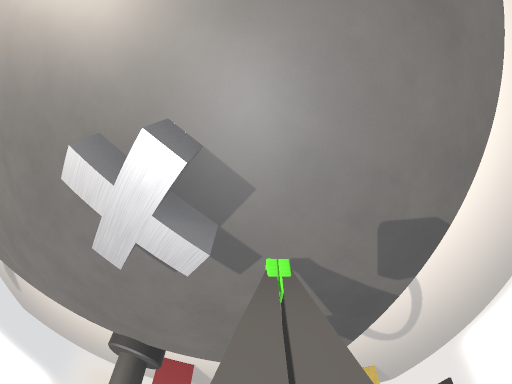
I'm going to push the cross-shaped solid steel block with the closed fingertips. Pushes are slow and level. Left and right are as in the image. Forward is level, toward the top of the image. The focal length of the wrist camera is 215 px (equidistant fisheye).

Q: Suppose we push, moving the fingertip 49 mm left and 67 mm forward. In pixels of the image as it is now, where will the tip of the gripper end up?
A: (169, 144)

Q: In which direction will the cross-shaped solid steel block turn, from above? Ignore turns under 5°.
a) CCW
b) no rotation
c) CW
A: a

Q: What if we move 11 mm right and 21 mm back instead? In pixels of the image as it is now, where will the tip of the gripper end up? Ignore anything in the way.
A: (292, 286)

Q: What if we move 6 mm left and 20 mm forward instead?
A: (267, 237)

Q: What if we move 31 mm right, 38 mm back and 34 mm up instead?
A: (327, 342)

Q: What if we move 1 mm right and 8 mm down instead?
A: (278, 254)
